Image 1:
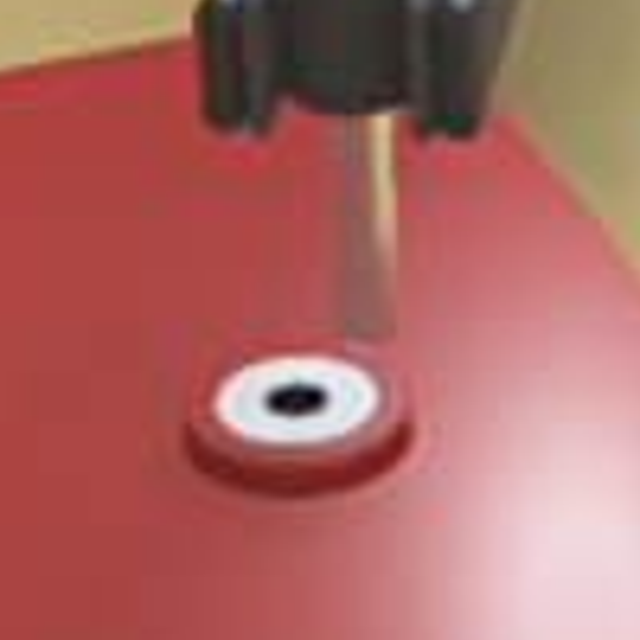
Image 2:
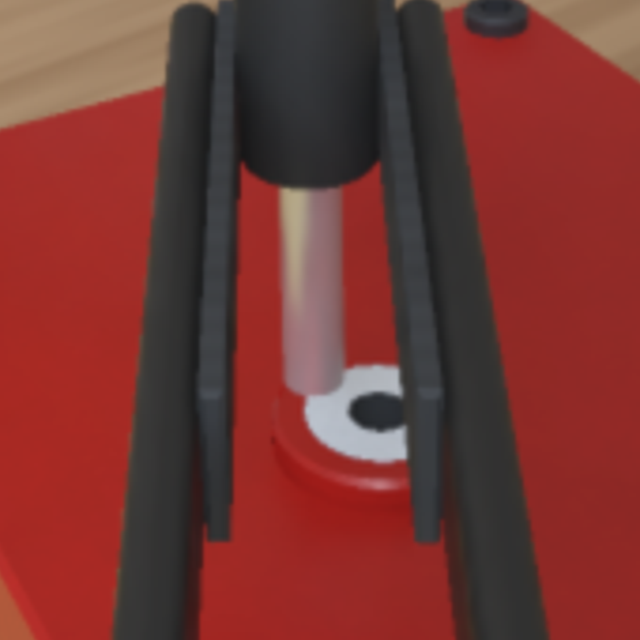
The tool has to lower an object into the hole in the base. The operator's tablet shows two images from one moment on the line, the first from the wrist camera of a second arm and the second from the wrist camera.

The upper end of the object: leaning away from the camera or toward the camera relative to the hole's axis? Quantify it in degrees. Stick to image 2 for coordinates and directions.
Toward, 0.1°
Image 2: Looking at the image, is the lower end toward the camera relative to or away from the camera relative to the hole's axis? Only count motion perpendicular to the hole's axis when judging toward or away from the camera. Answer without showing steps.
Toward
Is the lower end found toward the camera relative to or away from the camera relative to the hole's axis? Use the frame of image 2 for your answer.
Toward
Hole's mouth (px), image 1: (296, 400)
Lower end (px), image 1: (367, 338)
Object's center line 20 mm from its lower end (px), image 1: (353, 55)
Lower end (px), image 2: (314, 384)
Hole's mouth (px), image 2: (379, 412)
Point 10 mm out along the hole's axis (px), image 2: (379, 291)
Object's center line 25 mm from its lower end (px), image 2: (307, 54)
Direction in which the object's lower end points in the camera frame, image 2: [0.07, 0.88, 0.46]
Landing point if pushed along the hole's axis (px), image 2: (315, 429)
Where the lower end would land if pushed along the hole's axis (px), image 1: (369, 388)
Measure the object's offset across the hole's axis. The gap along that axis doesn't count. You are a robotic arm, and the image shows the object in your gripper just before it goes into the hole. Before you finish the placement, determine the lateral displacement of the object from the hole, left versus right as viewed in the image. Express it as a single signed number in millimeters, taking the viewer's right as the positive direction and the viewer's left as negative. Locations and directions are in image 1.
+4.7 mm
